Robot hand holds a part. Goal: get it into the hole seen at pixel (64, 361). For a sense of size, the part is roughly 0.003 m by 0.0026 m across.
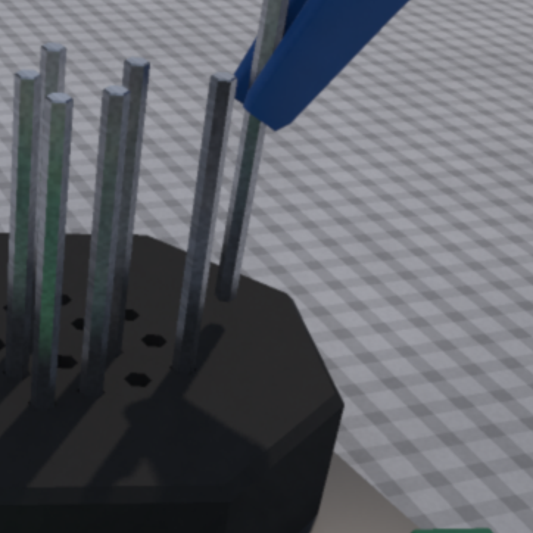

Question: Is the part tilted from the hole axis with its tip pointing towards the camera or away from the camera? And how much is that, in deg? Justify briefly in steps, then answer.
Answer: If it were straight, the part would be seen about 61° from end-on
It's seen about 60° from end-on
Its back end leans 61 - 60 = 1° towards the camera, so its tip points away from the camera
Answer: away, 1°
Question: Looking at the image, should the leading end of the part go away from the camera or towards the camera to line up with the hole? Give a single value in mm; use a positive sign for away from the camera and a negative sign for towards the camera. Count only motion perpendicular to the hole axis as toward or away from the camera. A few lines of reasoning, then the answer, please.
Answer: Tip at x=224, y=297, hole at x=64, y=361
Gap along the axis ≈ 3.5 mm
Pushed straight in, it lands at x=221, y=318
Its miss has a component of 60.0 px away from the camera
Scale that way ≈ 3.85 px/mm
Offset = 60.0 / 3.85 = 15.6 mm
Answer: -15.6
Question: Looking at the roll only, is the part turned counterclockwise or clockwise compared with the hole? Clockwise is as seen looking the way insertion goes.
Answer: clockwise
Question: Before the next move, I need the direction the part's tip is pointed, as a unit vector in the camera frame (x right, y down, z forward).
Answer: [-0.07, 0.80, 0.60]
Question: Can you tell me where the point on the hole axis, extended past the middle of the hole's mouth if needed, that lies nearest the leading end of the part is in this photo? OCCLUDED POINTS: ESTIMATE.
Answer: x=65, y=339
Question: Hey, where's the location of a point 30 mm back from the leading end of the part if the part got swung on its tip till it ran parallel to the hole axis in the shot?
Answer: x=258, y=87
